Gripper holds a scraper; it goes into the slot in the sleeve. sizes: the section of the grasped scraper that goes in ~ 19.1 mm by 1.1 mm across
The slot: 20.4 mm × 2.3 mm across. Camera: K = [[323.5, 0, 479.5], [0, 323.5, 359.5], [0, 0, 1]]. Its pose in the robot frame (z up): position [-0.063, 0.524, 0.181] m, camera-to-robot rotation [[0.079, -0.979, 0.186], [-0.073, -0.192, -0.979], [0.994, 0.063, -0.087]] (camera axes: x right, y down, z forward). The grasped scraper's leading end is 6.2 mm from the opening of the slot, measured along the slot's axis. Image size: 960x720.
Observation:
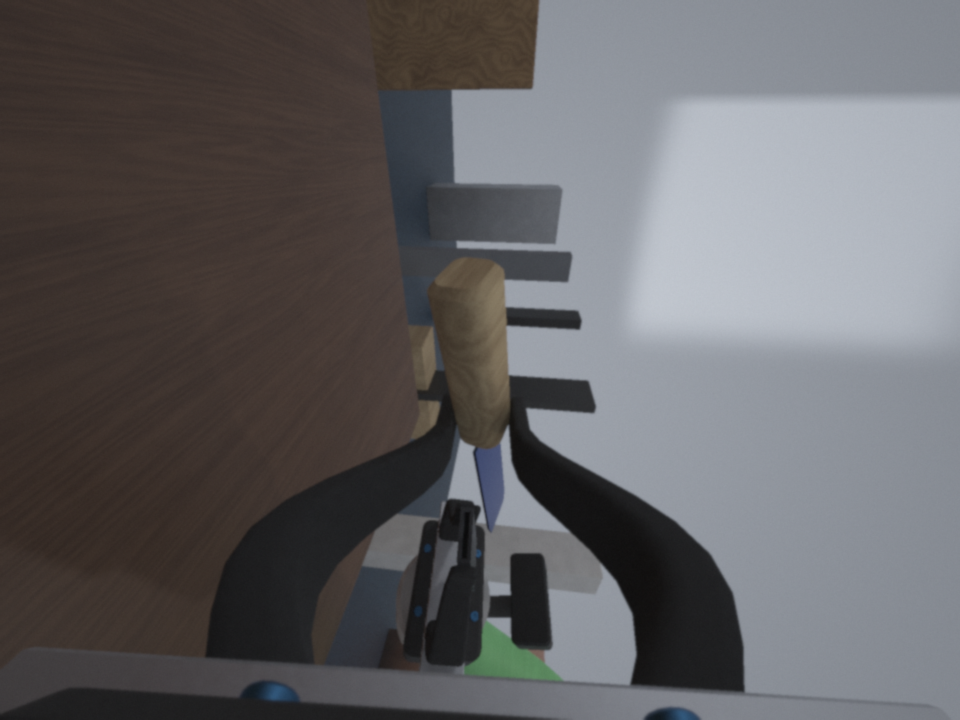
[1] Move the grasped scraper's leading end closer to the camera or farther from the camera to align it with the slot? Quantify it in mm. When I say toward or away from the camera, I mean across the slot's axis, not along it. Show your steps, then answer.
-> Tip at (497, 516), slot at (465, 533)
Gap along the axis ≈ 6.2 mm
Pushed straight in, it lands at (497, 521)
Its miss has a component of 9.7 px farther from the camera
Scale that way ≈ 2.2 px/mm
Offset = 9.7 / 2.2 = 4.4 mm
Answer: Closer, 4.4 mm

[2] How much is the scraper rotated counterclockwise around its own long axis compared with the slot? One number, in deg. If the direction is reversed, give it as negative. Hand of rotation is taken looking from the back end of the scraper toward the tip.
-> -20

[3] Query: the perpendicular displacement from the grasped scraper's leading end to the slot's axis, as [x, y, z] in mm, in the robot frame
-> [-5.6, 3.9, -14.5]

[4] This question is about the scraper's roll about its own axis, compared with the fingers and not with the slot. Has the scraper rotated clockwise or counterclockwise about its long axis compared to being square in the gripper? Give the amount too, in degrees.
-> Clockwise, 20°

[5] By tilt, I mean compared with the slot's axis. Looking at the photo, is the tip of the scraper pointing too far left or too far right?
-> It's pointing too far right.

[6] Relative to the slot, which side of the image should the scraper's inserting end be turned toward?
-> Left

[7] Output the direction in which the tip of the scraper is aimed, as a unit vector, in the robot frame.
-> [-0.59, -0.80, 0.08]
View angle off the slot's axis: 20°
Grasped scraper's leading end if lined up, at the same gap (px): (464, 528)
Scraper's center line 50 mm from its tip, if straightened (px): (498, 458)
